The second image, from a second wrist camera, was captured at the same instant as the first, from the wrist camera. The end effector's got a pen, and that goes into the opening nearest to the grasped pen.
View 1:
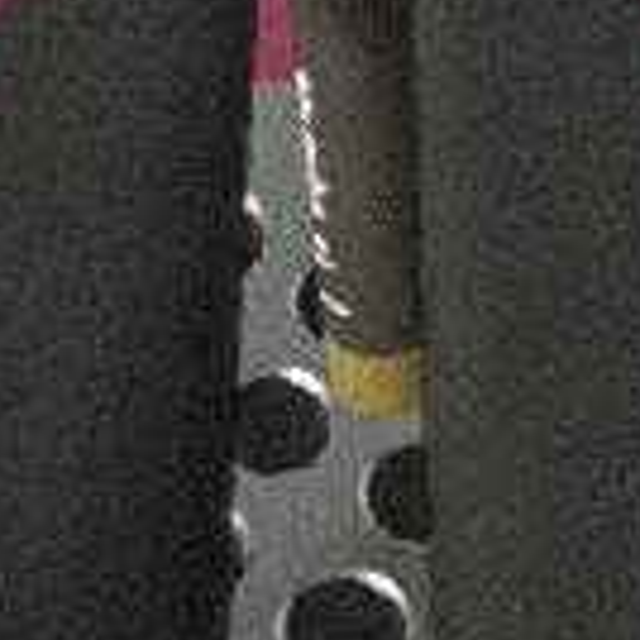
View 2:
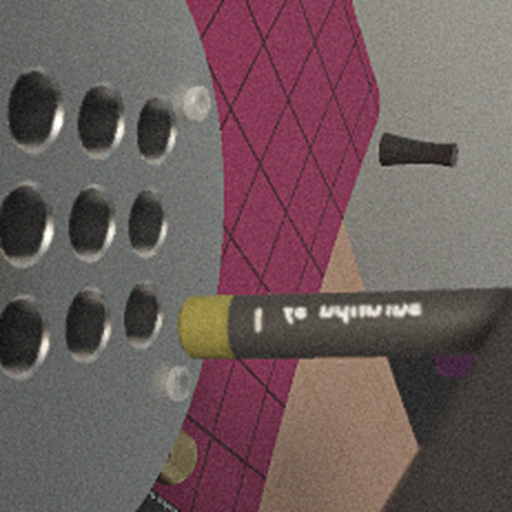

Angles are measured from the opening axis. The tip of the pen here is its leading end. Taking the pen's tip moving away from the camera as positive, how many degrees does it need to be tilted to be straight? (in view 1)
11°
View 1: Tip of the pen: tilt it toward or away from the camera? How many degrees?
Away, 11°
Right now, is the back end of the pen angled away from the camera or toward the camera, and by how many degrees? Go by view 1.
Away from the camera, 11 degrees
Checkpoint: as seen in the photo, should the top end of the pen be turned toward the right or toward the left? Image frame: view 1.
right
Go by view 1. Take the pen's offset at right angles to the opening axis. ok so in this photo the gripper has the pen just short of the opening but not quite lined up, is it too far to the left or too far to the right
too far to the left
